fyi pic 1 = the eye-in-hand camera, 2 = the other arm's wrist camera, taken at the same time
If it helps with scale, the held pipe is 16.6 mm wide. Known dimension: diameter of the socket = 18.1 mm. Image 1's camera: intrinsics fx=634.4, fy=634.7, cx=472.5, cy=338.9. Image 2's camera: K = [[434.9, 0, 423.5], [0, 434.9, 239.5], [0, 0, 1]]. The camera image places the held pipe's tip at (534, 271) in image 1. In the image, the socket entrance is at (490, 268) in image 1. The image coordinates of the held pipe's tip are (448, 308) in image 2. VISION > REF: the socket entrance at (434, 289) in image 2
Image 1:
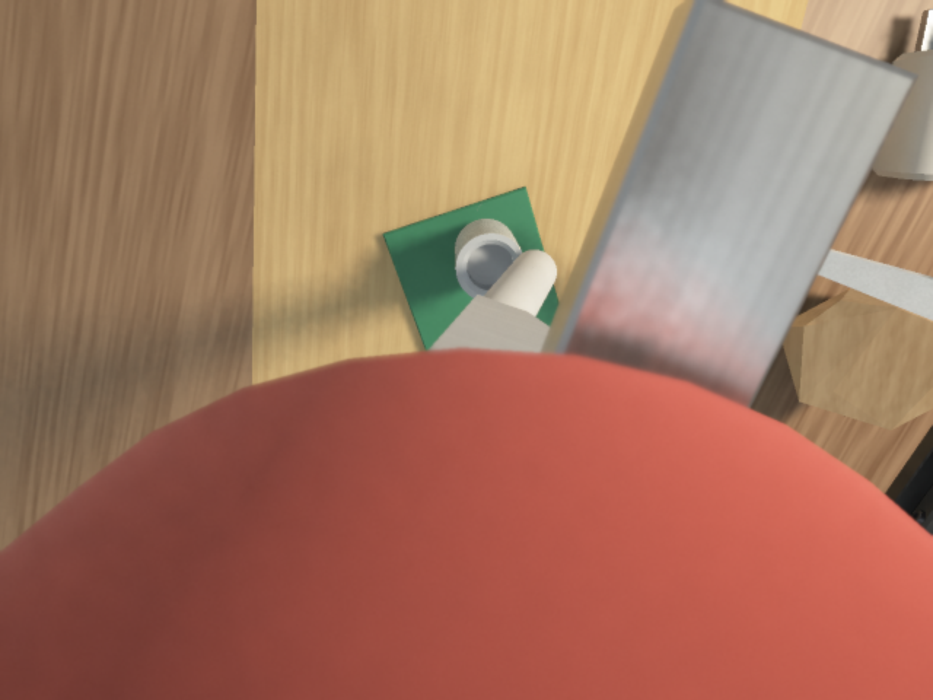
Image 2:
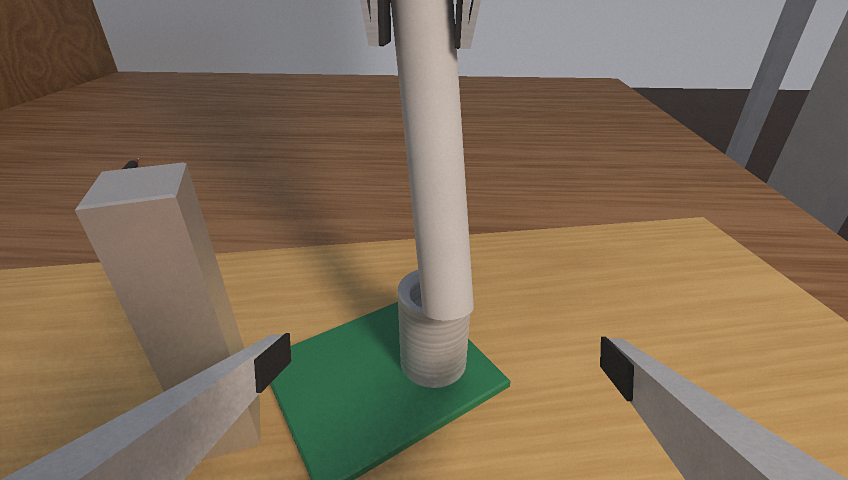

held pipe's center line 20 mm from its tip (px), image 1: (524, 285)
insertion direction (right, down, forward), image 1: [-0.04, -0.33, 0.94]

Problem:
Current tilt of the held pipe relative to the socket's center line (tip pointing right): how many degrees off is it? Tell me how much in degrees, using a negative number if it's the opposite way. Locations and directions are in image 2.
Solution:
6

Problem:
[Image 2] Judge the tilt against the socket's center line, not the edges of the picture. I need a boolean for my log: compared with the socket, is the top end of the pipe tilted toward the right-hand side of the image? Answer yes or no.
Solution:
no
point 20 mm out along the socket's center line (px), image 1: (494, 281)

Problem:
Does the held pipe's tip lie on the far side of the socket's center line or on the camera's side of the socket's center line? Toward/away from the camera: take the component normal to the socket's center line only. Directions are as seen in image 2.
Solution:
camera's side
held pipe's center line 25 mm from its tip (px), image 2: (441, 234)
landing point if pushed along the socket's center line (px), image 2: (447, 319)
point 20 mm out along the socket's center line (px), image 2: (435, 242)
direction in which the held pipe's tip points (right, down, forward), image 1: [0.26, -0.33, 0.91]

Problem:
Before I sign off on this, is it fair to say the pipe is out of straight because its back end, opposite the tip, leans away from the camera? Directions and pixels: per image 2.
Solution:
Yes

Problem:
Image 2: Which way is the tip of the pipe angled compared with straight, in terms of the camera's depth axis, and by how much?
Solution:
Toward the camera, 16°
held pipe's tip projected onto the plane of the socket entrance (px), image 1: (533, 268)

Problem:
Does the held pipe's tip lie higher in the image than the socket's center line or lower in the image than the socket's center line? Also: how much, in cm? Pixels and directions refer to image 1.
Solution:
0.03 cm lower

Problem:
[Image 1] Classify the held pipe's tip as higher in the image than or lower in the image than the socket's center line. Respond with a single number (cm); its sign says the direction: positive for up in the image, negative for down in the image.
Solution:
-0.03
